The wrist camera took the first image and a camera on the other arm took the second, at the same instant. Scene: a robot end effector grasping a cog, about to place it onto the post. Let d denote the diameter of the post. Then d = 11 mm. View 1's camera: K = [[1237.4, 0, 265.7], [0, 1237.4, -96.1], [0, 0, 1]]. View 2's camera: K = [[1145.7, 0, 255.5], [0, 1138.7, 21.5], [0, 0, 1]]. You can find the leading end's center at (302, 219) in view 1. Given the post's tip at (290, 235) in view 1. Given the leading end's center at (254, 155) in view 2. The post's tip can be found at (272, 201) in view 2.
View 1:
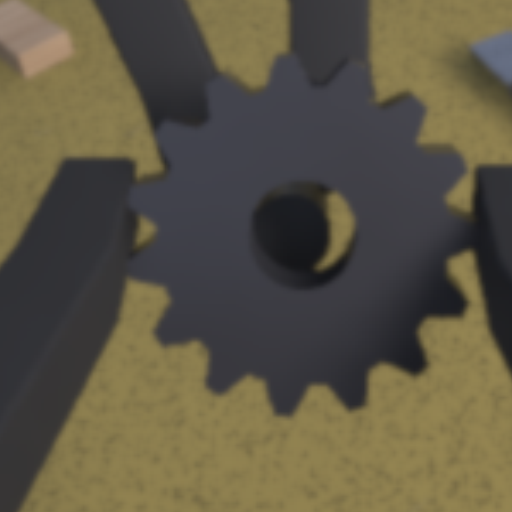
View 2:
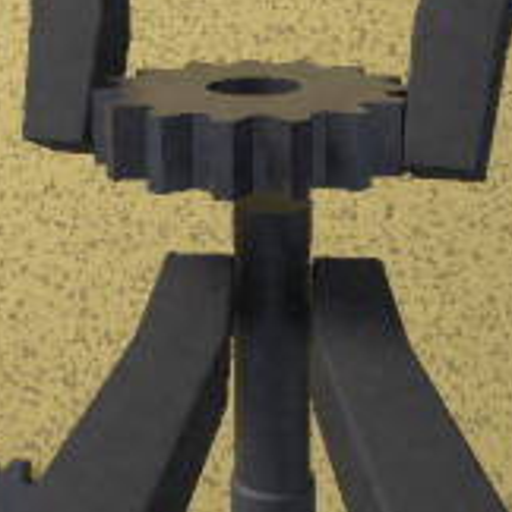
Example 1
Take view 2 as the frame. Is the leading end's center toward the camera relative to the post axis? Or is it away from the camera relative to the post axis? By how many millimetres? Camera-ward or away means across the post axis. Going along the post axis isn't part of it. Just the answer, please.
Toward, 3 mm

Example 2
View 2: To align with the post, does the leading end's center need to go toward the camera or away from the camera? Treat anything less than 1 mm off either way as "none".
Away

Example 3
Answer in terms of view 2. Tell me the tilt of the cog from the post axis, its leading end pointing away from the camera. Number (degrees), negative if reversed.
+0.2

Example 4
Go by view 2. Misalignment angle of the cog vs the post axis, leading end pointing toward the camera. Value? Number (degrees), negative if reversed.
-0.2
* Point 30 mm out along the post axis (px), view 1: (287, 291)
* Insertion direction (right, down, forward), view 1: [0.03, 0.06, 1.00]
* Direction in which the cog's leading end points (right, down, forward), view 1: [0.03, 0.07, 1.00]
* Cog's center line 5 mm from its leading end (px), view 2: (254, 119)
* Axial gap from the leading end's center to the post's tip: 7 mm
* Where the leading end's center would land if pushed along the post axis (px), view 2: (254, 207)
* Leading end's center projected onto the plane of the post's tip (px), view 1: (302, 209)
